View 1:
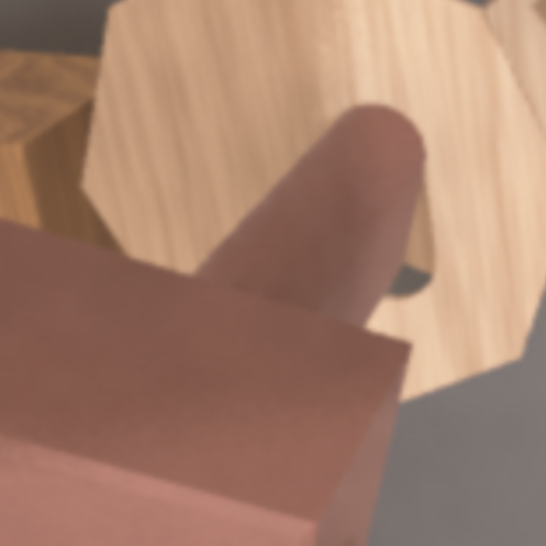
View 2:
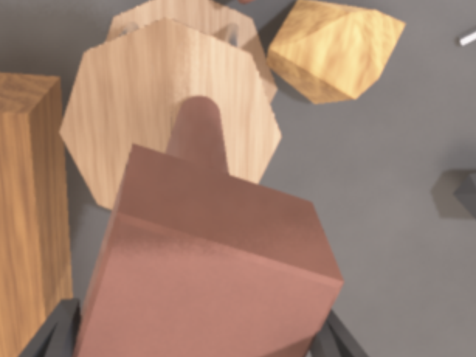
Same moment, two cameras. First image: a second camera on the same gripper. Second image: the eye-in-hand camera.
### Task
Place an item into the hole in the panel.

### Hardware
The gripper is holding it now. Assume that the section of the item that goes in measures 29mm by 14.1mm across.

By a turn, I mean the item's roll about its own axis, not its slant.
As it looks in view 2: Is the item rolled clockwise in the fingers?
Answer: Yes

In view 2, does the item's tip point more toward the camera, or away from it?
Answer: Away

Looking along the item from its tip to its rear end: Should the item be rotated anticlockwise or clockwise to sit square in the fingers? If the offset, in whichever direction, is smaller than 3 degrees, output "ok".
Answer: Clockwise
